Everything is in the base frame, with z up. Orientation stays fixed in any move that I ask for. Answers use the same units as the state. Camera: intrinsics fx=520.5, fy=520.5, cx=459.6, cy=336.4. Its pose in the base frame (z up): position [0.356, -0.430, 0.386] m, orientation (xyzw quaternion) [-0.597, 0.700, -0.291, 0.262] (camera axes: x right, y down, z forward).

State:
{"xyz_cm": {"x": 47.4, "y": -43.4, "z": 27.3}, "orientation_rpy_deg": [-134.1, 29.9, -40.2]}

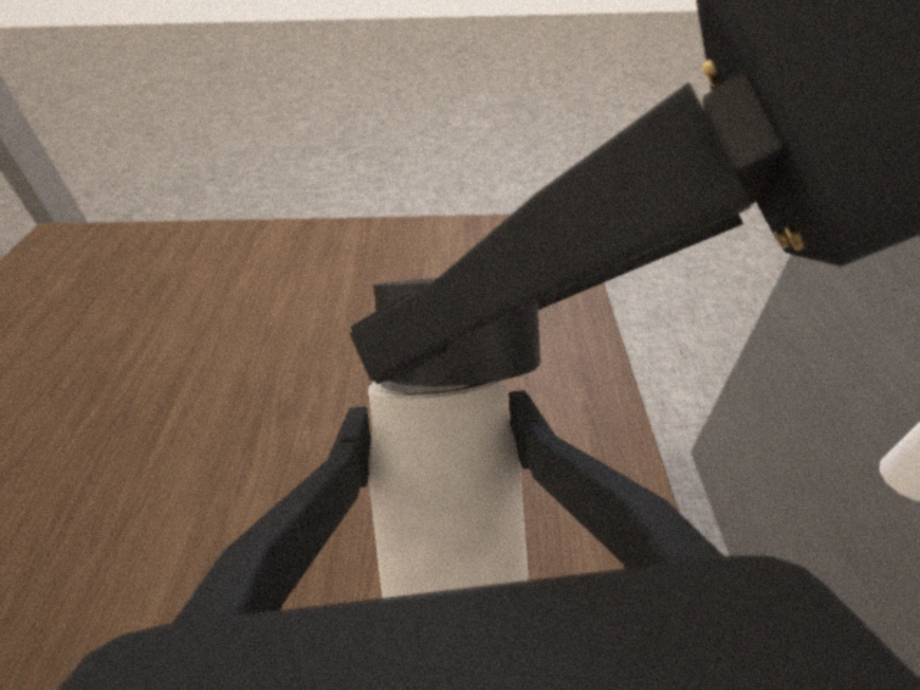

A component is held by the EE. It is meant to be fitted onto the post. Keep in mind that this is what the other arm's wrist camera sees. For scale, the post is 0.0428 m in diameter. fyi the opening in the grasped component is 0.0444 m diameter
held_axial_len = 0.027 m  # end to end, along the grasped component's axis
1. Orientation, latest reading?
[-134.1, 29.9, -40.2]
